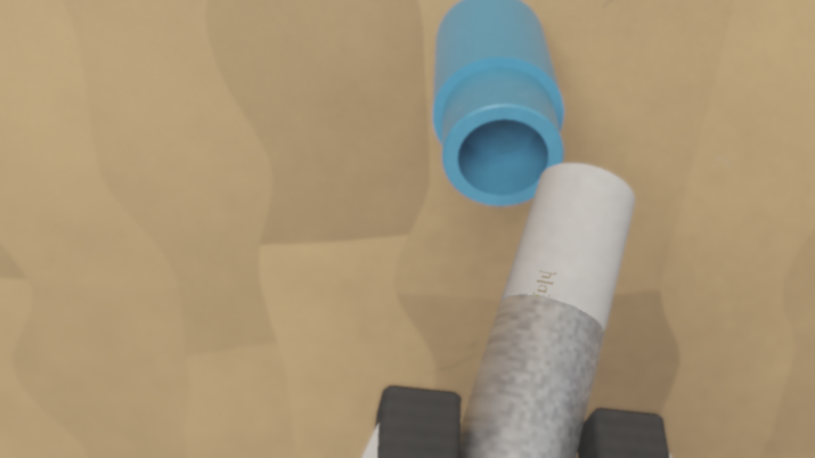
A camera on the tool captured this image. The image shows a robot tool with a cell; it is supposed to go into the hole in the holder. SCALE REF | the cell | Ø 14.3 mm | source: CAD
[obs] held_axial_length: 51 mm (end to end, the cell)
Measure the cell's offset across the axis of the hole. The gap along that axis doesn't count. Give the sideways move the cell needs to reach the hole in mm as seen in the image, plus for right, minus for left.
-12 mm

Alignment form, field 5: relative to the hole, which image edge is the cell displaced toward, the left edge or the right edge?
Right edge

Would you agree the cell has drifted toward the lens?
Yes

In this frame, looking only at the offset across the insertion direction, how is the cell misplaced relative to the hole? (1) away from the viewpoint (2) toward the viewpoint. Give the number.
2

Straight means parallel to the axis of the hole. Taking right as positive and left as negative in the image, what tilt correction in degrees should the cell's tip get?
-24°

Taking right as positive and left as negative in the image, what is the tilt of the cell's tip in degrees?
24°

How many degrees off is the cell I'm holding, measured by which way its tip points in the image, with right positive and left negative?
24°

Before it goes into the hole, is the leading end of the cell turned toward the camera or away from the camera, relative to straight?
toward

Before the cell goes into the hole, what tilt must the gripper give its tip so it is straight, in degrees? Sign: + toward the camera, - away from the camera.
-20°
